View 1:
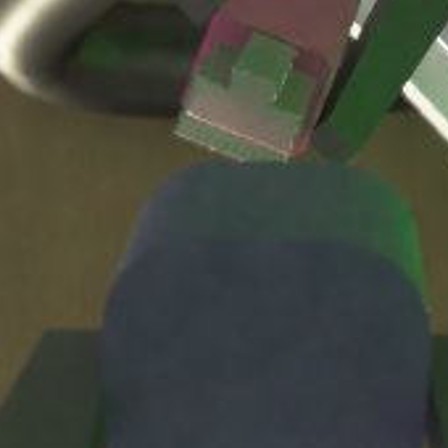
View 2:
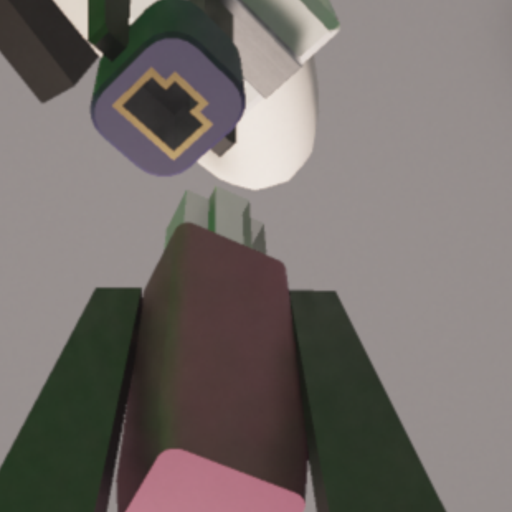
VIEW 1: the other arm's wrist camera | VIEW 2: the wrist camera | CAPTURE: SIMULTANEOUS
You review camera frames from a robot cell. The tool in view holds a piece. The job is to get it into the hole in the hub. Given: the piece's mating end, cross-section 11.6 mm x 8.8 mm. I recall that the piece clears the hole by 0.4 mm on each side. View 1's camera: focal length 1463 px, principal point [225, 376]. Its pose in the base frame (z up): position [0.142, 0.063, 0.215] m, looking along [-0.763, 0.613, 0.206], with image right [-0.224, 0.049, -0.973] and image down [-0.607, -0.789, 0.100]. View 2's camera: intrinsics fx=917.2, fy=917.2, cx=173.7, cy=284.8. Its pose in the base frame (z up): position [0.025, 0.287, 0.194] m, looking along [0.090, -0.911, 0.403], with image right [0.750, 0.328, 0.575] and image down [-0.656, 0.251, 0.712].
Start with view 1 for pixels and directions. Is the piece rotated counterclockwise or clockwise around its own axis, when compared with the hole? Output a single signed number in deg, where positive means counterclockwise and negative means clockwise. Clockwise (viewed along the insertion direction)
+20.1

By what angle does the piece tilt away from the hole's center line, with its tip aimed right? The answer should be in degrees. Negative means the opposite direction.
-4.6

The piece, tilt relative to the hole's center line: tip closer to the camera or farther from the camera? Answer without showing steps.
Farther

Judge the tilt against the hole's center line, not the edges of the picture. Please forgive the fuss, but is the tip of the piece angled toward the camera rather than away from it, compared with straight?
No

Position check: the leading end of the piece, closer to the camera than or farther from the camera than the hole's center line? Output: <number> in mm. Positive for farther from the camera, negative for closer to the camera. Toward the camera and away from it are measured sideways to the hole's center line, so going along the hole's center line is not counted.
-4.9
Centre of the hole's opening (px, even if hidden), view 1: [273, 320]
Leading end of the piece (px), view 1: [237, 126]
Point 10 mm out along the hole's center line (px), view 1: [278, 275]
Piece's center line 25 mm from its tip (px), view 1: [270, 63]
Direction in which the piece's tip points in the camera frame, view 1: [-0.16, 0.44, -0.88]
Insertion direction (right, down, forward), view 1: [-0.07, 0.41, -0.91]
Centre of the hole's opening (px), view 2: [162, 115]
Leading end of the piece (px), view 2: [215, 225]
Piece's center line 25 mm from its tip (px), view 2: [213, 324]
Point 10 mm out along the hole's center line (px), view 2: [161, 141]
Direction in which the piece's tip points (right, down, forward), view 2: [0.05, -0.50, 0.86]
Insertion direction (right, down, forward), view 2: [0.01, -0.58, 0.82]
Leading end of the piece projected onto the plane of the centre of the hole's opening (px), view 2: [208, 112]
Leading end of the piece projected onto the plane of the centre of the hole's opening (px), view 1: [207, 249]
